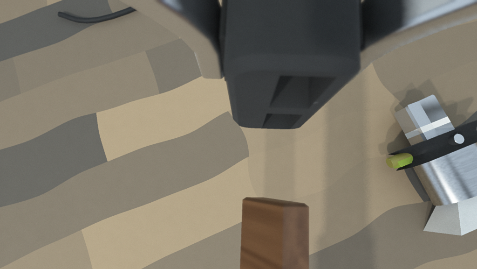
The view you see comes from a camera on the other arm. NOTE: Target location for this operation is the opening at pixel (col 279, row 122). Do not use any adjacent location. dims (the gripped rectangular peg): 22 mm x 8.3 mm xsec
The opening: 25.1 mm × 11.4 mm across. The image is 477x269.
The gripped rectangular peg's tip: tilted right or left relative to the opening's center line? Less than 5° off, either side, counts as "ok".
ok

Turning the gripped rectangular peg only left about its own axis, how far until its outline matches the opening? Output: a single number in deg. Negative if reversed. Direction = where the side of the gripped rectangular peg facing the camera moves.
28

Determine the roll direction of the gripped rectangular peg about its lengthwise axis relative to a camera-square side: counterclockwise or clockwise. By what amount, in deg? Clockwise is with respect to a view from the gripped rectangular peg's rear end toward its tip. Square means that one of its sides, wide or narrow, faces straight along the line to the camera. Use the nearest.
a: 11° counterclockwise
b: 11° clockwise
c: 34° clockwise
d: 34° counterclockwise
c

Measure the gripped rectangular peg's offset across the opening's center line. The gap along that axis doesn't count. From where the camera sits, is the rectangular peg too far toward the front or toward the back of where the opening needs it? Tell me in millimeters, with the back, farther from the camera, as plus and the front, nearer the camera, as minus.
-14.8 mm

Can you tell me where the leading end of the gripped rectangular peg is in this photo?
[272, 199]

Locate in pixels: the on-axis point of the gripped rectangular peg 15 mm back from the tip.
[271, 254]

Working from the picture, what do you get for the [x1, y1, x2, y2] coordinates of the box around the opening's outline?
[261, 113, 303, 128]

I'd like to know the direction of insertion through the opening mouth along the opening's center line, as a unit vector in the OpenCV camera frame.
[0.04, -0.99, 0.16]

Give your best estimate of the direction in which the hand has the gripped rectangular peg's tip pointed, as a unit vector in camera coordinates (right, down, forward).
[0.04, -0.99, 0.16]

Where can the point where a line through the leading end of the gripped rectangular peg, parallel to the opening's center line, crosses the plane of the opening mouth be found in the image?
[274, 112]
